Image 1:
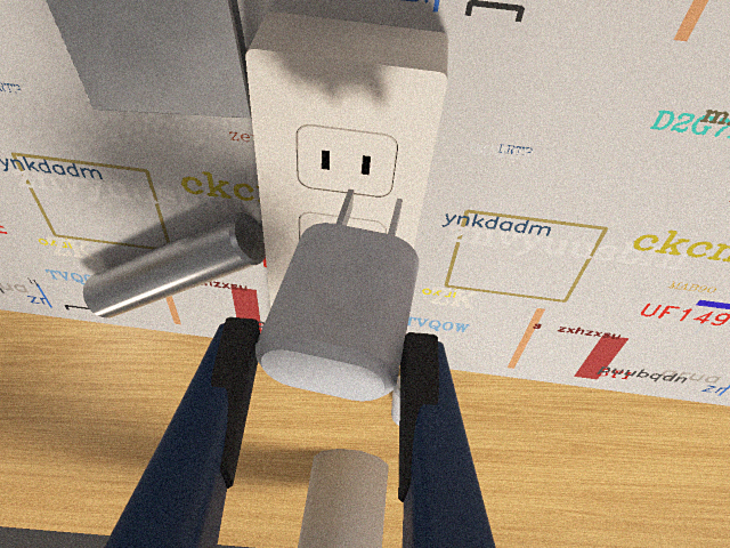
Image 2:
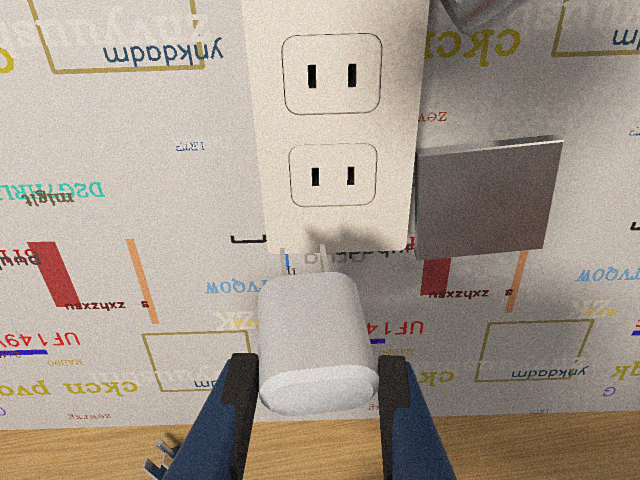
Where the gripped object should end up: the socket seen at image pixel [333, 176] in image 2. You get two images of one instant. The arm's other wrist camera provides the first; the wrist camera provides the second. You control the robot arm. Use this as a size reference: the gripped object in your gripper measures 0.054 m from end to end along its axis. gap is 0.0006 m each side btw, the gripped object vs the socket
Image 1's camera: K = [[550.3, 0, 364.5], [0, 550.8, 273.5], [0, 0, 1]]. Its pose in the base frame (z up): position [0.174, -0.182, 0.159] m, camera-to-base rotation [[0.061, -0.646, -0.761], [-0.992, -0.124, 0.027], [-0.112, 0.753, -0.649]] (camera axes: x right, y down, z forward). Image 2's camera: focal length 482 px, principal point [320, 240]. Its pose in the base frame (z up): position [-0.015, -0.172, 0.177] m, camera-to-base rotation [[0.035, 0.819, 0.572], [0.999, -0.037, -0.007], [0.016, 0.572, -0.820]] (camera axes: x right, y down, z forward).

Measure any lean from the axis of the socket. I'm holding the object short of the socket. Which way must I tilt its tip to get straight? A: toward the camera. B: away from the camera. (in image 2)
B

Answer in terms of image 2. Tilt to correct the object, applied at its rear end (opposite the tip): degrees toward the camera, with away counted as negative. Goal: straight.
2°

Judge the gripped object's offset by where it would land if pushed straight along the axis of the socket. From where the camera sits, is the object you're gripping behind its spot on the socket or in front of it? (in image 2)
Behind

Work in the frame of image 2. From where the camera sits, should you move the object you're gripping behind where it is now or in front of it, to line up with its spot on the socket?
In front

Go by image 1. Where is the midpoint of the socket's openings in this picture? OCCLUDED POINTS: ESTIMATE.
[345, 162]

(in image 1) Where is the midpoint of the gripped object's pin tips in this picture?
[374, 202]

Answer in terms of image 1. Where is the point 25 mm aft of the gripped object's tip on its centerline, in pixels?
[354, 270]

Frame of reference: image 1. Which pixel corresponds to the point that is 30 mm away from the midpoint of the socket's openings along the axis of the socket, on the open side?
[331, 230]

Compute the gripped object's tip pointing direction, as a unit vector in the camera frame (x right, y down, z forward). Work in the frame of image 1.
[0.20, -0.71, 0.68]

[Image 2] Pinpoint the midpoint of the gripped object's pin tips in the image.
[302, 253]

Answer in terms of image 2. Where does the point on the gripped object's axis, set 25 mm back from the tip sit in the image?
[309, 308]

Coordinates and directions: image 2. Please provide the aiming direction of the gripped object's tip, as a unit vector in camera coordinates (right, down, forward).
[-0.11, -0.60, 0.79]

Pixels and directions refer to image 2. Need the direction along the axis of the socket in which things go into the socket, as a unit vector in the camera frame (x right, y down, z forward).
[-0.02, -0.57, 0.82]

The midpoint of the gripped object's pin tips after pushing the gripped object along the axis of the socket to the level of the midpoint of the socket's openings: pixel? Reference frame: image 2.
[303, 205]

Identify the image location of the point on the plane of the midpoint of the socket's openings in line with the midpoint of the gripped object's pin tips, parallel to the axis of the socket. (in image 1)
[384, 135]

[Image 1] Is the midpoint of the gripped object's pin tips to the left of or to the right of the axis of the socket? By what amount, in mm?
10 mm right
